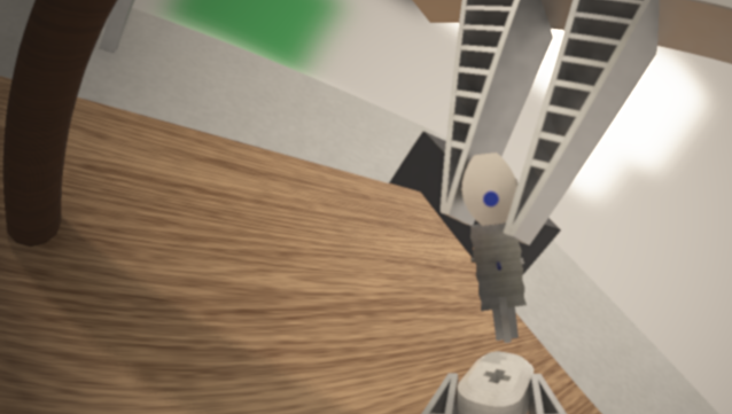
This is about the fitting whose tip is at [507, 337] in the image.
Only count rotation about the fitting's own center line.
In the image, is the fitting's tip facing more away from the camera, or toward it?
away
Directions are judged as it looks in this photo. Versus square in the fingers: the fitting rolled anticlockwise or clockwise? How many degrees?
anticlockwise, 29.1°
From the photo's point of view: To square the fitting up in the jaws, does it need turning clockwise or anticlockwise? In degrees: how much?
clockwise, 29.1°
